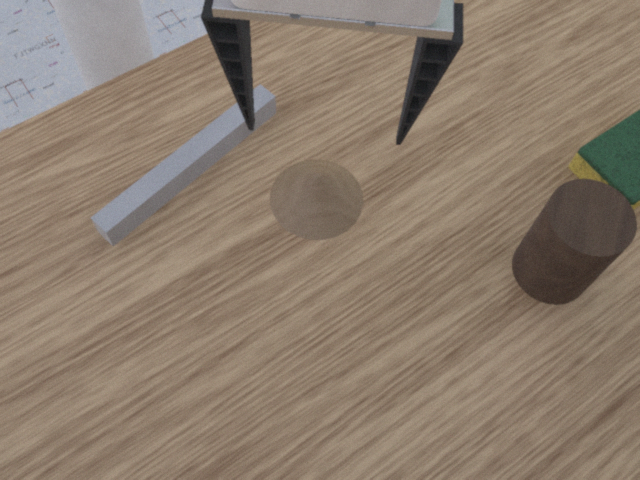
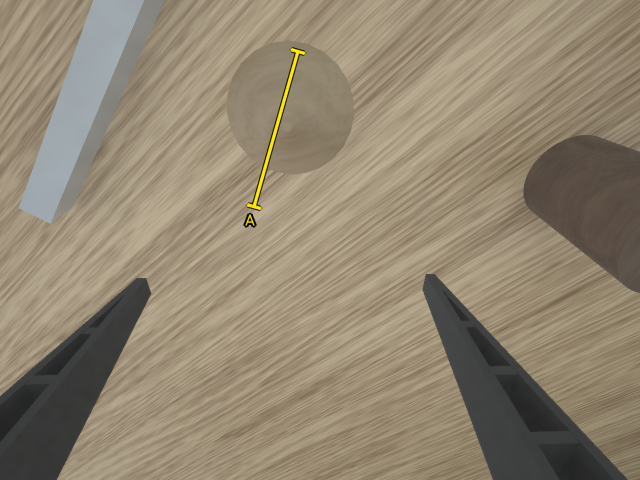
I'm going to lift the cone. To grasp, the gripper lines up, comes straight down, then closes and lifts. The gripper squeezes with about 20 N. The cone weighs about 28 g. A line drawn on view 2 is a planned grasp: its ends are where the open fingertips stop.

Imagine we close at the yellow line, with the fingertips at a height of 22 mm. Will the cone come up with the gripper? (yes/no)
no
